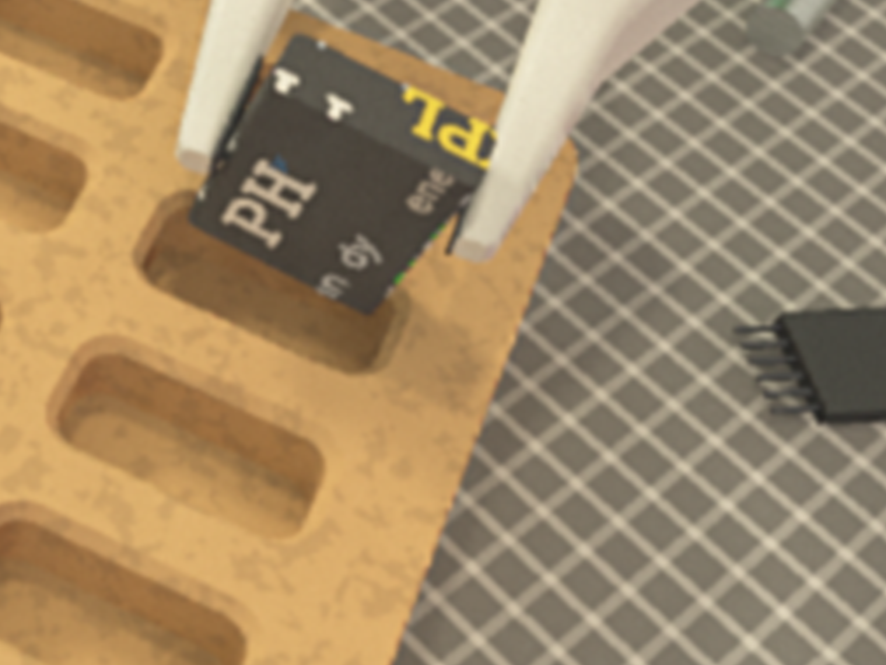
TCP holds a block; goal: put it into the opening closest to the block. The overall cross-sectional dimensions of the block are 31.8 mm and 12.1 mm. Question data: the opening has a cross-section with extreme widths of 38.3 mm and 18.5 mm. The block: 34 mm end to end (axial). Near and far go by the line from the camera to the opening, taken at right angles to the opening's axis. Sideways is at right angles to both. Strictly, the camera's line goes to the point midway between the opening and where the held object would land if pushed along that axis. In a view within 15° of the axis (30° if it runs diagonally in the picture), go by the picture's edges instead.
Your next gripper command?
Tilt the block's top 9 degrees left, pivoting on its lower end. Turn it 3 degrees clockwise, as seen from its top. Move the block 5 mm to the near side. Then guide it straight in.

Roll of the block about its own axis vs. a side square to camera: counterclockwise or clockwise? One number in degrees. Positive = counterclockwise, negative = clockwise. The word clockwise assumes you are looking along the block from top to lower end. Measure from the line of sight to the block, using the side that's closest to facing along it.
10

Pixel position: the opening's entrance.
(271, 279)

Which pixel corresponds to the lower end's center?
(289, 242)

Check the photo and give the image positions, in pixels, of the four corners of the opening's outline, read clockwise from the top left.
(179, 190), (407, 288), (369, 375), (134, 270)

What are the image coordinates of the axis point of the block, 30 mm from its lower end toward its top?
(372, 127)

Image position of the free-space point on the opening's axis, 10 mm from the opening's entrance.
(287, 240)

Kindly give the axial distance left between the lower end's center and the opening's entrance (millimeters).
4 mm

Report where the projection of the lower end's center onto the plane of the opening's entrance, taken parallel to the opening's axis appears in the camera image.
(283, 257)

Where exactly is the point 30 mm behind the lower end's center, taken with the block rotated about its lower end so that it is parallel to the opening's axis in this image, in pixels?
(341, 113)
